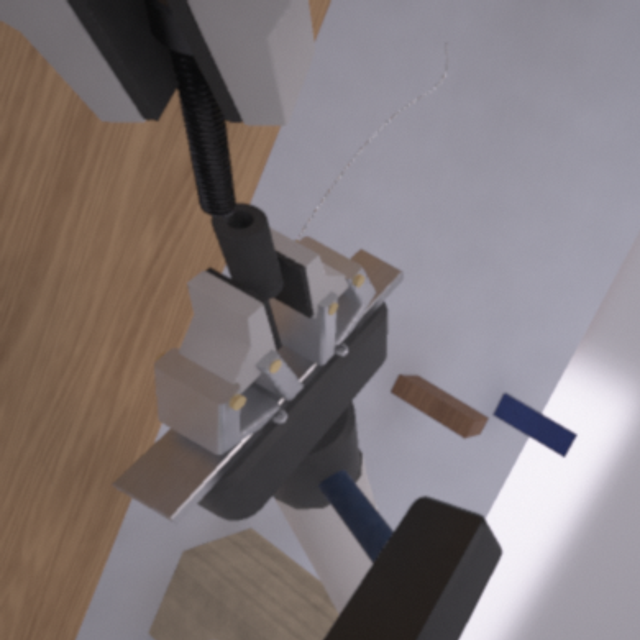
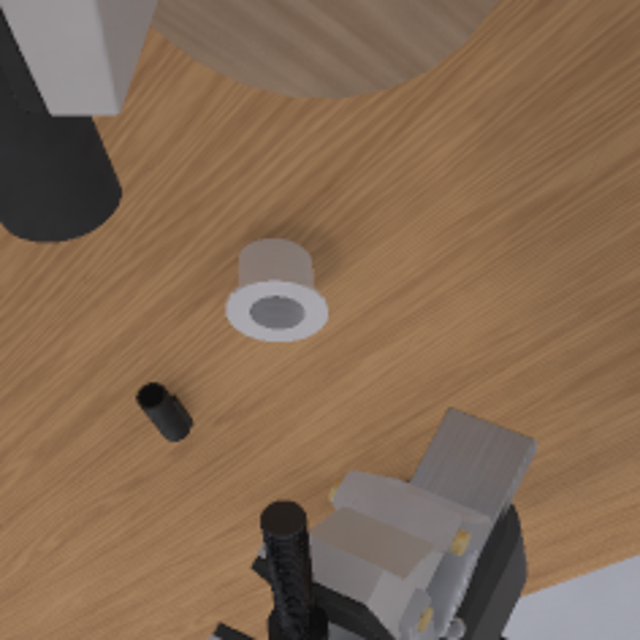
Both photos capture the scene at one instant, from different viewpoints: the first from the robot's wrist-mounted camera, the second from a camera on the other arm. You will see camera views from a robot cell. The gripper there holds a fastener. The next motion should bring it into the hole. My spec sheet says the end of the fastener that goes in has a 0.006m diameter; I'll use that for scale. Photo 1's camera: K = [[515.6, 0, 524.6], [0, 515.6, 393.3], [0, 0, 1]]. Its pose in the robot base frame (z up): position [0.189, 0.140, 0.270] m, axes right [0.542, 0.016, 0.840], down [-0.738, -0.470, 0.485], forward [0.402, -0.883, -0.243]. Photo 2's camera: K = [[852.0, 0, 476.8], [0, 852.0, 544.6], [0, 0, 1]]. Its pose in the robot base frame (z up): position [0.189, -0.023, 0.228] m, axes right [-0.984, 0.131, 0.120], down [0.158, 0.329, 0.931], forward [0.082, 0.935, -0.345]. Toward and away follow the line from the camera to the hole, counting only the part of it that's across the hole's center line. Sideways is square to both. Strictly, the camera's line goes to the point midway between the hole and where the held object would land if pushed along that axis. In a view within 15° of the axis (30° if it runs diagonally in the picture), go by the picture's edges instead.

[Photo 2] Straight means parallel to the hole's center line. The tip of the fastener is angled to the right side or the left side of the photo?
It is angled to the right side.
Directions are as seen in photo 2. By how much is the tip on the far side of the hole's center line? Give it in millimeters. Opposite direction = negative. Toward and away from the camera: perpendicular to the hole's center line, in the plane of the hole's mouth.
-28.2
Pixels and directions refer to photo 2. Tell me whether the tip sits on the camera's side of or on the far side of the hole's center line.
Camera's side
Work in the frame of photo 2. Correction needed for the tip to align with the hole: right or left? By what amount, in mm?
Left, 8.2 mm
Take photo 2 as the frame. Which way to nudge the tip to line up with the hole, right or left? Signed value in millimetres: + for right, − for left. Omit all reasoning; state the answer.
-8.2
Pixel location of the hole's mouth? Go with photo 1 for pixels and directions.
(239, 219)
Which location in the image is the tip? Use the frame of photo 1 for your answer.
(218, 207)
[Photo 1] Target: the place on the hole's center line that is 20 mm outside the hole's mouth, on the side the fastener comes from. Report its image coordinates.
(218, 149)
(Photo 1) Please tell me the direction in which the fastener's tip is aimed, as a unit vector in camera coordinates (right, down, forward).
[-0.33, 0.54, 0.77]
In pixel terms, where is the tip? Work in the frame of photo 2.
(283, 517)
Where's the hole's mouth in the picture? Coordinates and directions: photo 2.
(62, 203)
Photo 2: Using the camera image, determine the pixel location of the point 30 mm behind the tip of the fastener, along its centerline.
(298, 627)
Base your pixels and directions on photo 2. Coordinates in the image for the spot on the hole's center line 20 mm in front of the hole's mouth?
(128, 335)
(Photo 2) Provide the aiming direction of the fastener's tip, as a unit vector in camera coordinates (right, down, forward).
[0.11, -0.54, -0.83]
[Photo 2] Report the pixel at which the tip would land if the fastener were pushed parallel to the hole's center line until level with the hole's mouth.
(221, 353)
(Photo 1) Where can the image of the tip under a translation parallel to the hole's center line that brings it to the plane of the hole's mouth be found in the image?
(253, 311)
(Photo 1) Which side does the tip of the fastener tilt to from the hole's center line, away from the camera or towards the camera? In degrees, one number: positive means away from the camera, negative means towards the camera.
-1
